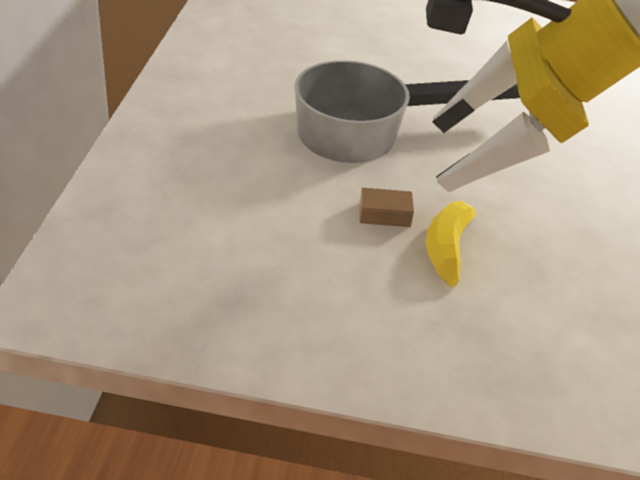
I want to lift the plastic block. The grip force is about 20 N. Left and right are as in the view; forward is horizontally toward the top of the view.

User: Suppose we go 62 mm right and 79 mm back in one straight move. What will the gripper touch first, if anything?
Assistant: Nothing
